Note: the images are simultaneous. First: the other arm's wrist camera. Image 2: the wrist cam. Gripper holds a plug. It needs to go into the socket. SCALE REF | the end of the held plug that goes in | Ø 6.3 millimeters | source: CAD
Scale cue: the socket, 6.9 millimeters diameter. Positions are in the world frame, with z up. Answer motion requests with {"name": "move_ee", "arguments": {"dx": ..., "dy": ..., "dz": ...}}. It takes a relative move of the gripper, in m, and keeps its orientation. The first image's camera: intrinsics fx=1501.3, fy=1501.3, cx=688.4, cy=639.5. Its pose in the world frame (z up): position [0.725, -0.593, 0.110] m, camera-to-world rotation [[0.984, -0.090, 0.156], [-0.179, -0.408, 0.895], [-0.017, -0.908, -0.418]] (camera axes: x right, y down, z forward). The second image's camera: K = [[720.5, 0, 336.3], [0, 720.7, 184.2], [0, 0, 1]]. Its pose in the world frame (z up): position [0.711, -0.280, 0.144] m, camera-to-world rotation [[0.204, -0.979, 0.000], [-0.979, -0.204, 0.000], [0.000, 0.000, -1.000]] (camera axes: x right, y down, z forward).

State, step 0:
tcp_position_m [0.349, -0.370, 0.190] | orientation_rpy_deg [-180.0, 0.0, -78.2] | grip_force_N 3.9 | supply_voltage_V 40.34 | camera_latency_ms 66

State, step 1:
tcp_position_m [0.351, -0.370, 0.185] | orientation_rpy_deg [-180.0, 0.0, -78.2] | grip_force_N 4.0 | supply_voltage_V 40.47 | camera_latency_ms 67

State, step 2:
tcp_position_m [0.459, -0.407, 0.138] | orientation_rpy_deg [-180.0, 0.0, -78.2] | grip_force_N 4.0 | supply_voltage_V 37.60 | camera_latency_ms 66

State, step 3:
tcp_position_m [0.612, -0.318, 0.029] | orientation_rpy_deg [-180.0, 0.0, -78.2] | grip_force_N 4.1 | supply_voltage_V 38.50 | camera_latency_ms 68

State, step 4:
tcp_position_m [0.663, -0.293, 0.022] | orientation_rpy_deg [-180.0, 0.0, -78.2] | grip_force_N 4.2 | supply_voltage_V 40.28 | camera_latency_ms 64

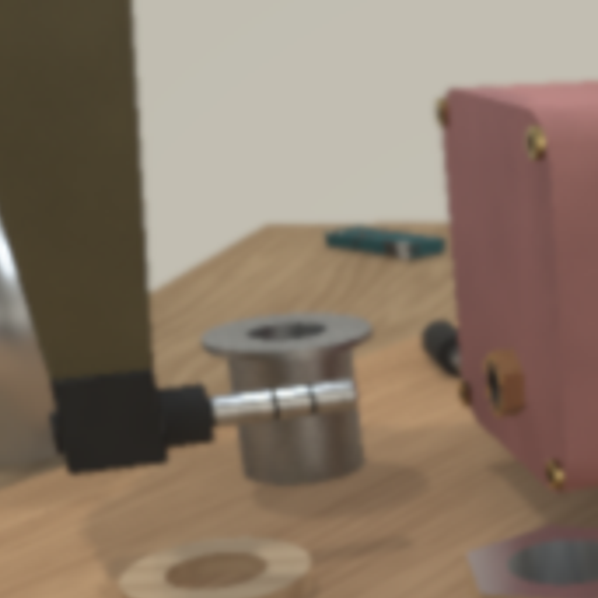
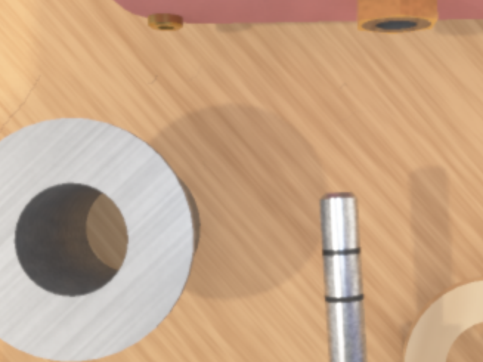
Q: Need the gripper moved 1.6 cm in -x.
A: {"name": "move_ee", "arguments": {"dx": -0.016, "dy": 0.000, "dz": 0.000}}

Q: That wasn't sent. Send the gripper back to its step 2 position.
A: {"name": "move_ee", "arguments": {"dx": -0.204, "dy": -0.114, "dz": 0.116}}
